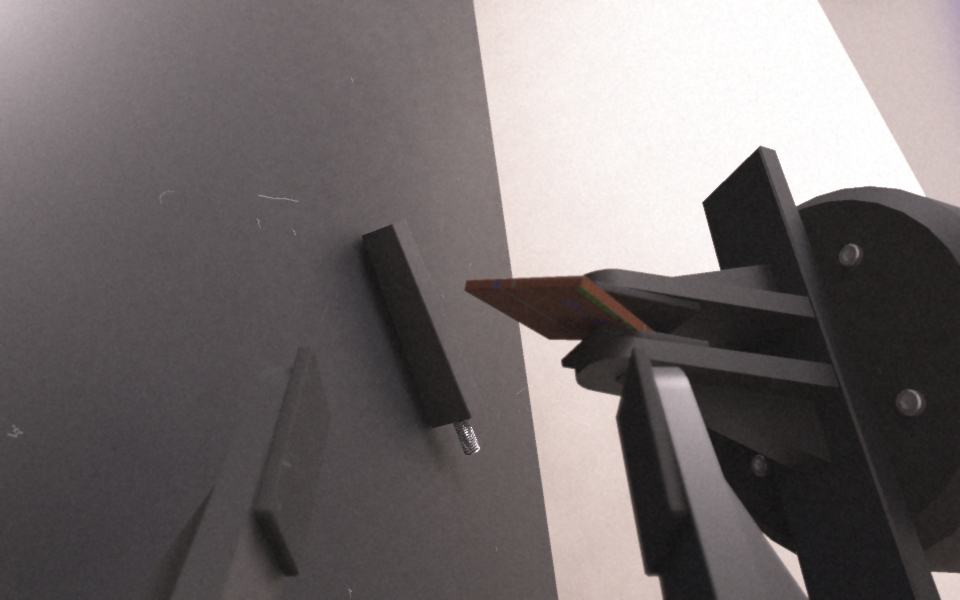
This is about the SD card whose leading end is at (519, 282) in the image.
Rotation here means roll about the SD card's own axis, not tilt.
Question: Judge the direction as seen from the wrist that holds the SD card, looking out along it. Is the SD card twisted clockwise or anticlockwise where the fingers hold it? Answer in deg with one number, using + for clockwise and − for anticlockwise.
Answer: -19.0
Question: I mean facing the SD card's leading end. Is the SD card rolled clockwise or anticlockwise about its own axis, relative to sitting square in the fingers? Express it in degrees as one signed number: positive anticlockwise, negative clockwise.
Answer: -19.0
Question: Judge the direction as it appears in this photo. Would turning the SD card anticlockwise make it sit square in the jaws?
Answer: yes
